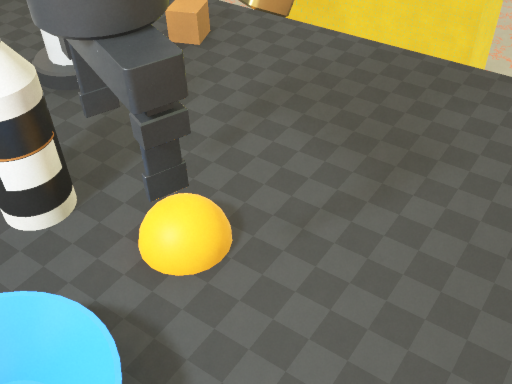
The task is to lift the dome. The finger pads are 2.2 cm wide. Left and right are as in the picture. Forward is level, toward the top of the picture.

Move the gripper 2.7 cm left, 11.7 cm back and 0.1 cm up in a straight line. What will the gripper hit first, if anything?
Nothing
